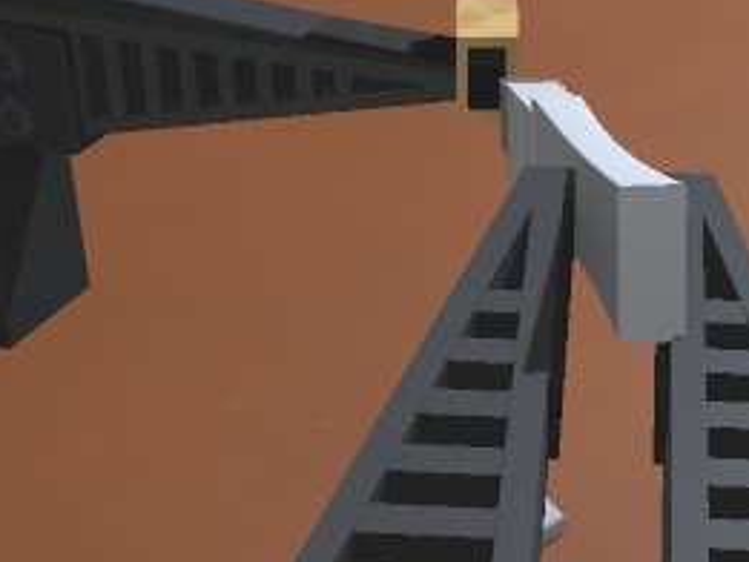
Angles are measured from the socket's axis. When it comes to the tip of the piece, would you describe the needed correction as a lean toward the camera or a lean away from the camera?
Toward
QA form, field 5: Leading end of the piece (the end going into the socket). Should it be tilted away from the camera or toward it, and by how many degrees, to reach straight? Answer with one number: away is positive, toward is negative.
-16°
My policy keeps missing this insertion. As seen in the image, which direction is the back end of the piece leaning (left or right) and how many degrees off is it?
Right, 7 degrees
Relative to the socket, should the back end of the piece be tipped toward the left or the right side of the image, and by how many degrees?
Toward the left side, 7 degrees
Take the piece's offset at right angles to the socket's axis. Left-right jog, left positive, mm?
3.4 mm
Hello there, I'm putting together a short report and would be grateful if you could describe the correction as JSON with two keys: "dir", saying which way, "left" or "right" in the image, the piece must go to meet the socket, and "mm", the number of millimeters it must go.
{"dir": "left", "mm": 3.4}
